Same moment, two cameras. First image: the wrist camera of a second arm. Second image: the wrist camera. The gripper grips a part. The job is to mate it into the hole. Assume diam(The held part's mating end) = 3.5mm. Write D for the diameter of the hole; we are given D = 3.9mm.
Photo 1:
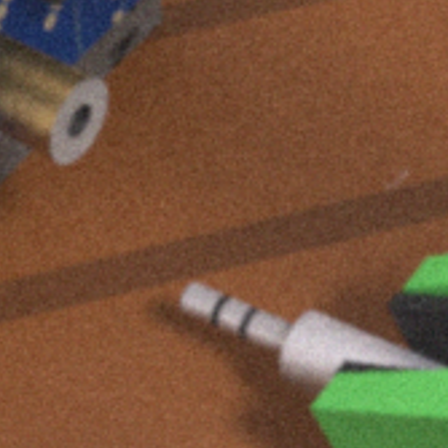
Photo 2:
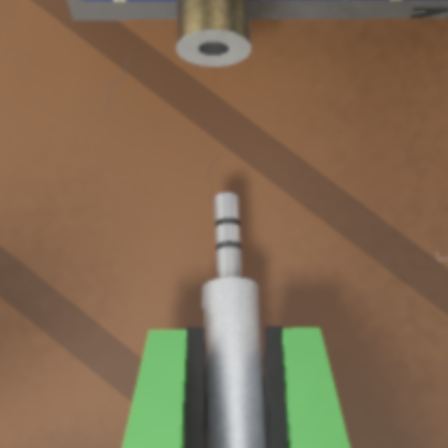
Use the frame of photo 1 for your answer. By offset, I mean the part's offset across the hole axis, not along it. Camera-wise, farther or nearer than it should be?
Farther
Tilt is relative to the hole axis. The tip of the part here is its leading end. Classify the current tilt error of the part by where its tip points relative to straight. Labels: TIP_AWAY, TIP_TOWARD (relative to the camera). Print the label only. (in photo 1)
TIP_AWAY
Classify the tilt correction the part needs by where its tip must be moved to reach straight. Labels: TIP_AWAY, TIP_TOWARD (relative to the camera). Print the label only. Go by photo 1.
TIP_TOWARD
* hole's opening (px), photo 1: (79, 121)
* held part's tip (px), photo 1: (186, 295)
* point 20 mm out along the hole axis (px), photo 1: (248, 205)
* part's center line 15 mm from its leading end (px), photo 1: (307, 348)
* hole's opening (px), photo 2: (213, 48)
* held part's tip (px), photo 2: (226, 195)
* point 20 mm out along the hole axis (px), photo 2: (214, 200)
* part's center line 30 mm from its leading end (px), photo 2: (235, 400)
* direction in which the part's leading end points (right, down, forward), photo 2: [-0.06, -0.95, 0.31]
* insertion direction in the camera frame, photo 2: [-0.02, -0.97, 0.23]
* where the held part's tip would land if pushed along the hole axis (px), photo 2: (225, 121)
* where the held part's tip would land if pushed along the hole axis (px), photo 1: (101, 250)
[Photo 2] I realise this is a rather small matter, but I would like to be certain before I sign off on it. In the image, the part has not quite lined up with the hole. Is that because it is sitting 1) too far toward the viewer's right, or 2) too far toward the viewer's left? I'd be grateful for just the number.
1
